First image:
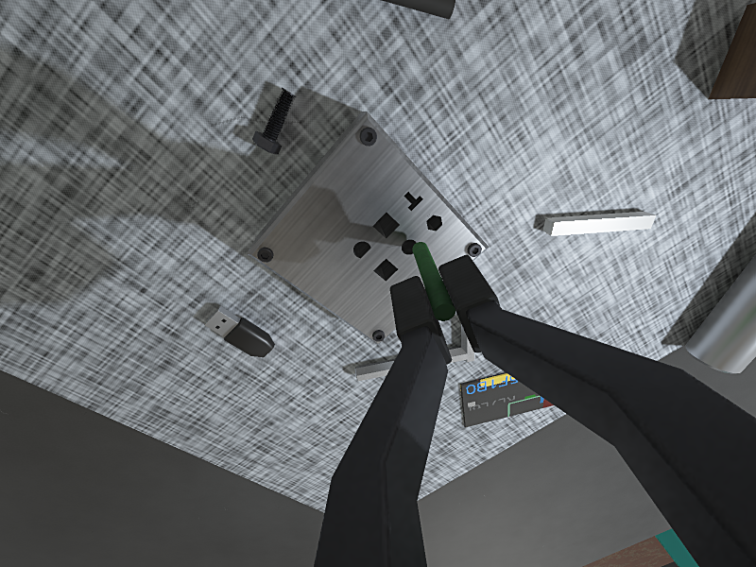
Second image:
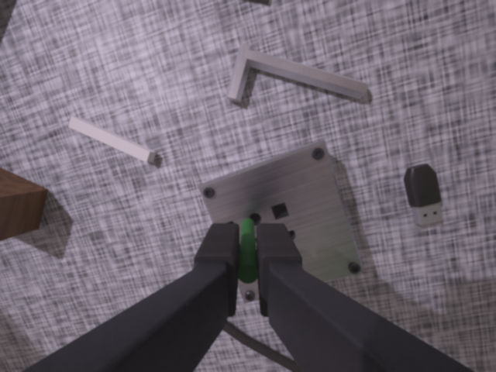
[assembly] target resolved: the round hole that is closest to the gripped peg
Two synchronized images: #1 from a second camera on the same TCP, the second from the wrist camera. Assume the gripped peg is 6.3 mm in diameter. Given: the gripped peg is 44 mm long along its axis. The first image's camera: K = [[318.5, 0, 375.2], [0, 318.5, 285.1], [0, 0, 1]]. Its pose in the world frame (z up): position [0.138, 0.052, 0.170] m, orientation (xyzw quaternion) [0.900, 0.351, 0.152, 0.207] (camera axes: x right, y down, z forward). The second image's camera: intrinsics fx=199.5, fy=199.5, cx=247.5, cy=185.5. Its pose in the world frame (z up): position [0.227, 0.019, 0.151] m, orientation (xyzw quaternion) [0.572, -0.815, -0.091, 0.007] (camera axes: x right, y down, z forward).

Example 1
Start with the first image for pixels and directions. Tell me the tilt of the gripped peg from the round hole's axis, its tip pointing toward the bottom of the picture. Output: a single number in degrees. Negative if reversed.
-2.4

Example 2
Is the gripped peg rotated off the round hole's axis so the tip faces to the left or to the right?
Right

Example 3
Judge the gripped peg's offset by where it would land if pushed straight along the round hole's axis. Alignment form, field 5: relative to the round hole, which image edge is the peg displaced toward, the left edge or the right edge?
Right edge

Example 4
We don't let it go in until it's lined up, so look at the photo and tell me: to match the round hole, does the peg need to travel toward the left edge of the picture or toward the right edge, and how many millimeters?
Toward the left edge, 2.8 mm

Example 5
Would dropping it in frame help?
Yes
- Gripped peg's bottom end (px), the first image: x=420, y=249
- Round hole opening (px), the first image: x=409, y=247
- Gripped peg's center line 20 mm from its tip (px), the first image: x=429, y=272
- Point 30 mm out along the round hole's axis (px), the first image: x=428, y=280
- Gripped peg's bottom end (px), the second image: x=248, y=224
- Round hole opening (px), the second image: x=255, y=219
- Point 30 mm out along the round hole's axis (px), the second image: x=250, y=243
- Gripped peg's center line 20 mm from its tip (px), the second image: x=248, y=240
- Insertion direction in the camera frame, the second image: [0.09, -0.16, 0.98]
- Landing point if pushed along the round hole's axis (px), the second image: x=249, y=219
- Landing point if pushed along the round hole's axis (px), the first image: x=416, y=243

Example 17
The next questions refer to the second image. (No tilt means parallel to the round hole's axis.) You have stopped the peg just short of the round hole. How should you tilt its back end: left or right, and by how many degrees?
Left, 5.2°
